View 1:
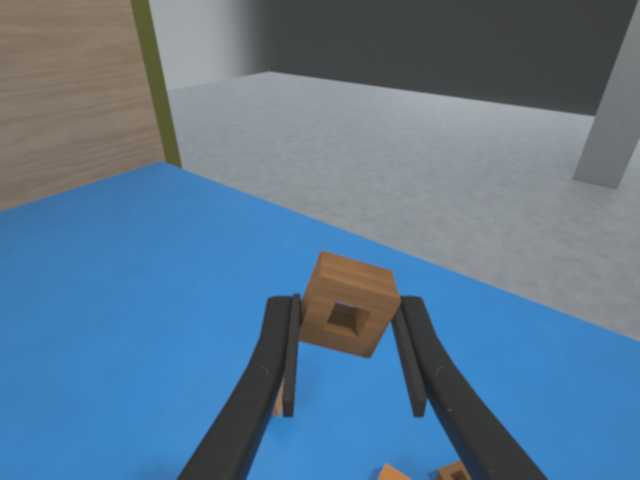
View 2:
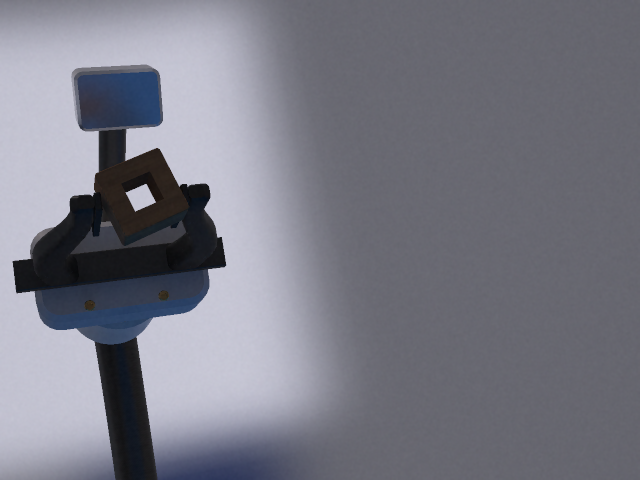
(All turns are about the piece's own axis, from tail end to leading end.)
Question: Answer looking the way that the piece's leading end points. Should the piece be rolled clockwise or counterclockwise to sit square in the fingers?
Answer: Counterclockwise
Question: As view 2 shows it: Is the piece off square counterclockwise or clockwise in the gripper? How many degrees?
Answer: Counterclockwise, 18.6 degrees
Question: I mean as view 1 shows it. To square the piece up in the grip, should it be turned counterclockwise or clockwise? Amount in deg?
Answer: Counterclockwise, 18.6 degrees
